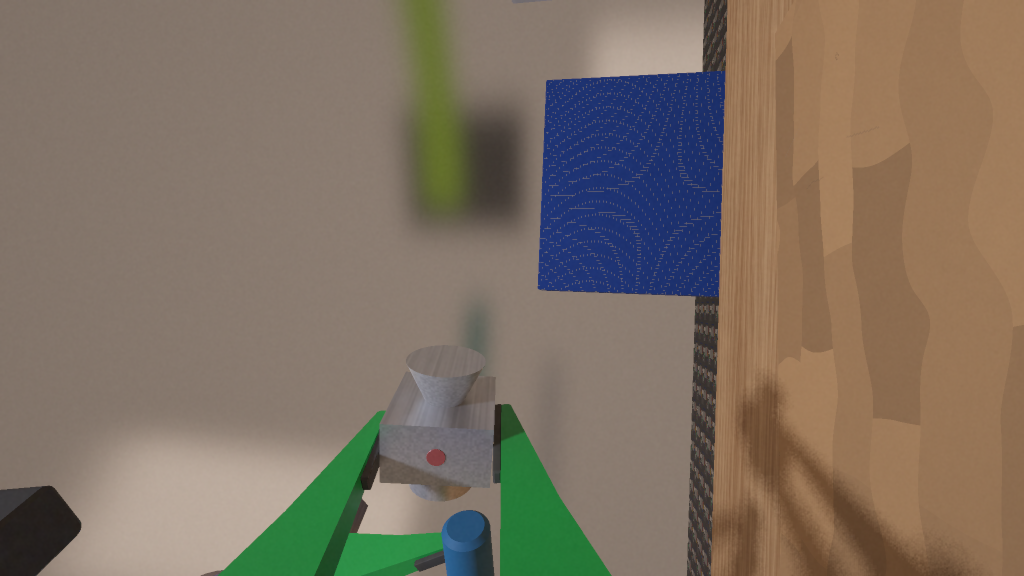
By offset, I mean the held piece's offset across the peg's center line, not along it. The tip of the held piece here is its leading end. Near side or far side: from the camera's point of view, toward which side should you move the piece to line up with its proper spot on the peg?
Near side
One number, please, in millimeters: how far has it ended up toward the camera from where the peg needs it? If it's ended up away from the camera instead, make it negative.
-1.9 mm
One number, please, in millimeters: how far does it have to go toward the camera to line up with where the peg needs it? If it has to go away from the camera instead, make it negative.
+1.9 mm
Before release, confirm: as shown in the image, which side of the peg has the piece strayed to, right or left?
Left
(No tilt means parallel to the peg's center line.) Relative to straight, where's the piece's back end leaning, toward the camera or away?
It's leaning away from the camera.
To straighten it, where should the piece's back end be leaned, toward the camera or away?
It should be leaned toward the camera.
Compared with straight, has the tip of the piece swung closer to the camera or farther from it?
closer
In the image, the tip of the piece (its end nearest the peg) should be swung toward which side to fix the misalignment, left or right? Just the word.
right
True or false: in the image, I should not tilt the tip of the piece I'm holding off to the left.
True
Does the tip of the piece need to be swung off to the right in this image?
Yes.
